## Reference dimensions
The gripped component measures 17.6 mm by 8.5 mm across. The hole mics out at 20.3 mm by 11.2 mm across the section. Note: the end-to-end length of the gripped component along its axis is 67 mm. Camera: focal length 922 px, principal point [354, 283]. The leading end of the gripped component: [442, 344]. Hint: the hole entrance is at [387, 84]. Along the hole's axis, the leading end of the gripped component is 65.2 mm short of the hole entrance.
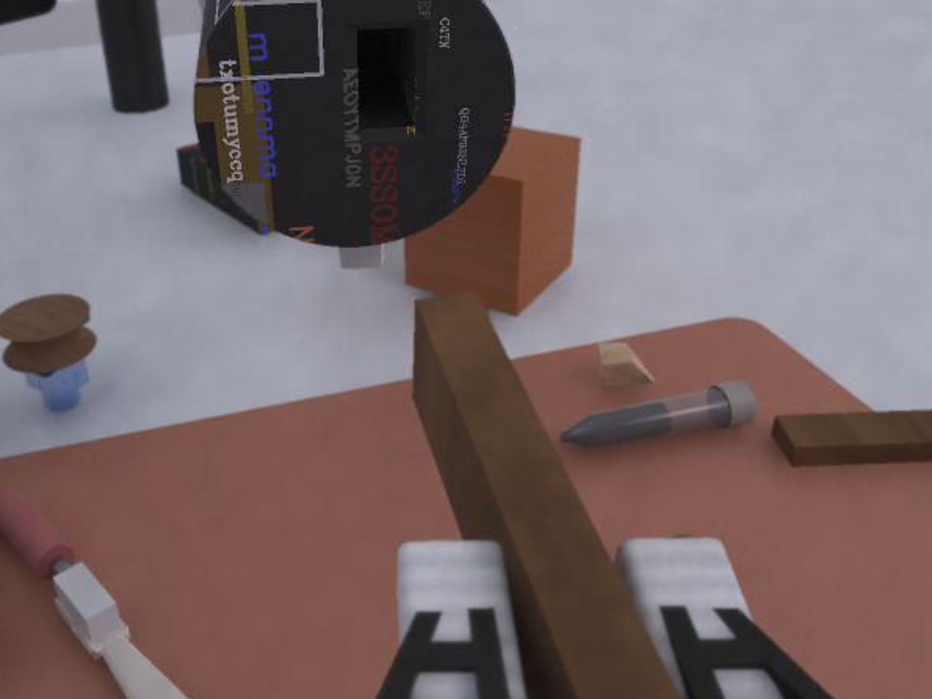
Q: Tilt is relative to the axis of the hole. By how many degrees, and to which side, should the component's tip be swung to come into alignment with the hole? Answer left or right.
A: 5.5 degrees, right
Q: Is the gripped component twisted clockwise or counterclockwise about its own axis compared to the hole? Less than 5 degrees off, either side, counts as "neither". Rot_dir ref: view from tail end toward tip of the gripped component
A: neither
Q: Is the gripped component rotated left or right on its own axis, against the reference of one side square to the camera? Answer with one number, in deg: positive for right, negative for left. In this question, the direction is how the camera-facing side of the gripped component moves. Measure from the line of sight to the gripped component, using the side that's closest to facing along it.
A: 19.6
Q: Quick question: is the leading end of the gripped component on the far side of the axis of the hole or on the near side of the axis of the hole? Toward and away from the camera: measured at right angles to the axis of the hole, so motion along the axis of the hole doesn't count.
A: Far side
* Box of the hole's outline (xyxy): [357, 30, 418, 133]
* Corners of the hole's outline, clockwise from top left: [357, 33], [418, 30], [415, 130], [359, 133]
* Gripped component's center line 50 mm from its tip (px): [576, 663]
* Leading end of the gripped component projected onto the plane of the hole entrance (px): [387, 135]
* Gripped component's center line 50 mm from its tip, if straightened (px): [527, 671]
